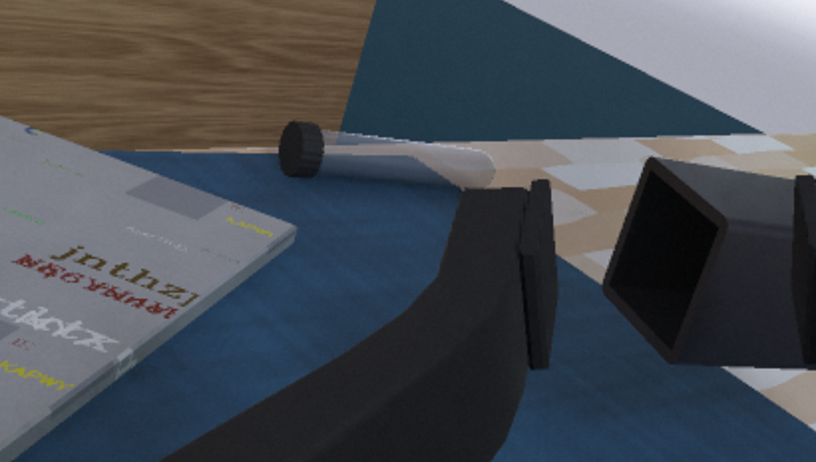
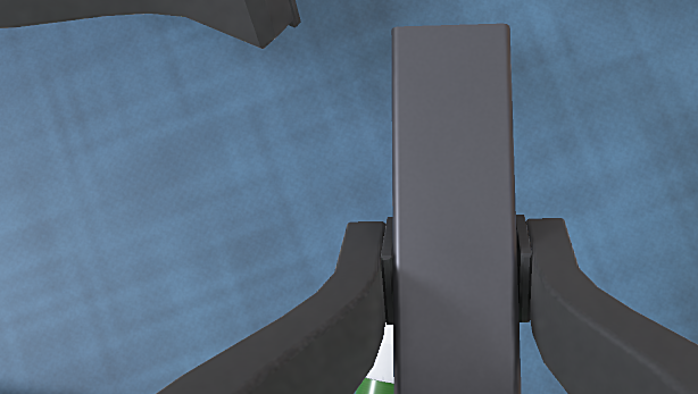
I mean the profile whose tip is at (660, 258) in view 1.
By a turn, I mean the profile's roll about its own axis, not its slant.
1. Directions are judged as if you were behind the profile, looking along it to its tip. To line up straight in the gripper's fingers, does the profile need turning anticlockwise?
no
